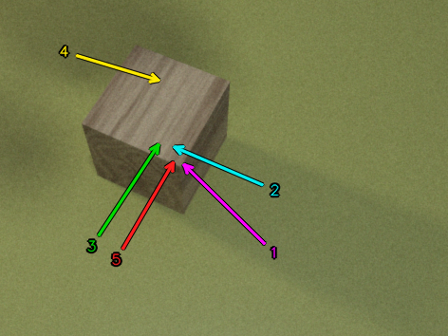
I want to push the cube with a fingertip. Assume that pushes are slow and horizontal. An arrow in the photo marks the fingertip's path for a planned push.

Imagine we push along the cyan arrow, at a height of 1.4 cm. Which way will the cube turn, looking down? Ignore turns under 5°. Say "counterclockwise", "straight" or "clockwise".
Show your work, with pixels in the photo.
The push goes from (262, 184) to (174, 147).
In the photo, it goes mostly left.
The center of mass is at (160, 131). Projected to the push's height, it's at (161, 141).
The push's line passes through the center of mass.
Pushing left, through the center of mass, slides it with almost no turn.
Answer: straight
